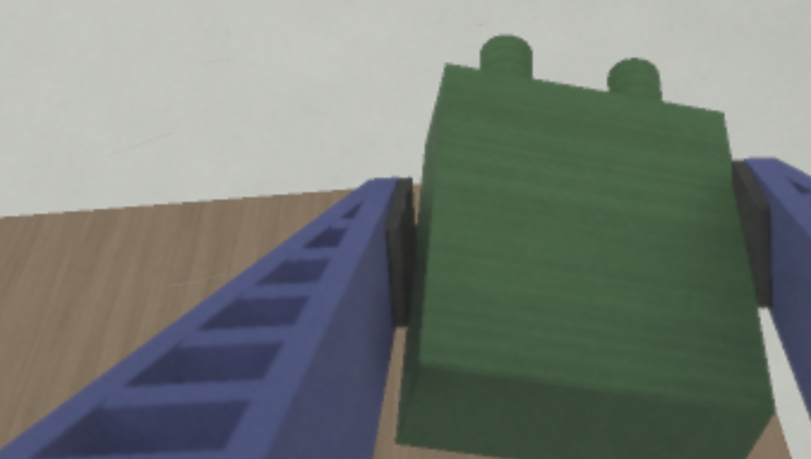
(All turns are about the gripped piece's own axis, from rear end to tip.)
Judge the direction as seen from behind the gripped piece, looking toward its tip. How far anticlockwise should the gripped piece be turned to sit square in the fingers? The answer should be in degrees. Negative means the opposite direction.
16
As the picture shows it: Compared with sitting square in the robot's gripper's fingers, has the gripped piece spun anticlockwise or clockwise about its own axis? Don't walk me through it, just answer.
clockwise
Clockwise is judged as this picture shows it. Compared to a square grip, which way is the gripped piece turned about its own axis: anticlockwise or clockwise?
clockwise
